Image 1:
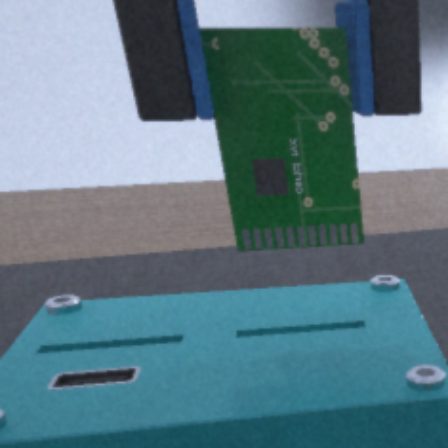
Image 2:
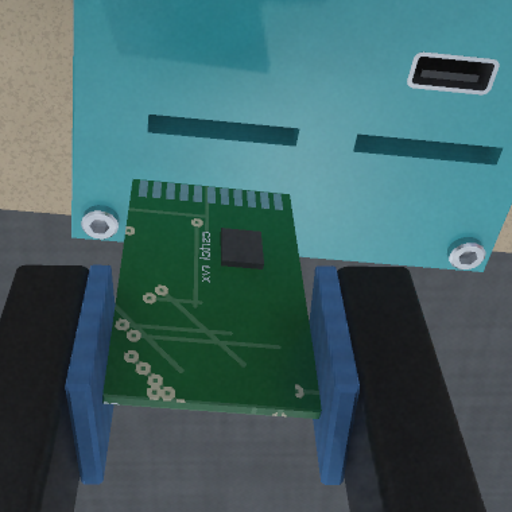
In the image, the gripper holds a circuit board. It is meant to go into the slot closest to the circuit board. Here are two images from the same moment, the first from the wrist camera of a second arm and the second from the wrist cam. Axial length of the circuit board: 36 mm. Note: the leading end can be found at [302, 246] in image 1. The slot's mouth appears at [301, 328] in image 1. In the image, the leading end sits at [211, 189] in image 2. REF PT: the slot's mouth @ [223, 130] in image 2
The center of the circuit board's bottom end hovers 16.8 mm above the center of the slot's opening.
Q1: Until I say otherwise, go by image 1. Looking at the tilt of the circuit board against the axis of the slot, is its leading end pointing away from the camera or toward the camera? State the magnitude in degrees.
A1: 2° toward
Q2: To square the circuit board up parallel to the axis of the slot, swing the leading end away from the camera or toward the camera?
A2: away
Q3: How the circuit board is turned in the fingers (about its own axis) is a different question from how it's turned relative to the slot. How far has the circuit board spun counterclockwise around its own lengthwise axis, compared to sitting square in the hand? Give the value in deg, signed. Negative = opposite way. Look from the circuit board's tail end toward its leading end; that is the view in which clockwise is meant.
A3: -7
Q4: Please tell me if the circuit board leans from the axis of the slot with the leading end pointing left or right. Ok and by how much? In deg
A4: 1° right
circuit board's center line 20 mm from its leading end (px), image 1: [287, 133]
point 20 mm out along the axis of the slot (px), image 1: [289, 230]
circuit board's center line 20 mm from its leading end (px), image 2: [212, 292]
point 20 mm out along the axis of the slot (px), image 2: [224, 205]
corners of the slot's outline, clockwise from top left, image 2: [148, 114], [299, 128], [296, 146], [147, 132]
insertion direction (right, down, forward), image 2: [0.00, -0.52, 0.86]
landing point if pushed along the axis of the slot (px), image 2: [211, 128]
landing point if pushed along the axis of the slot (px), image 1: [311, 328]
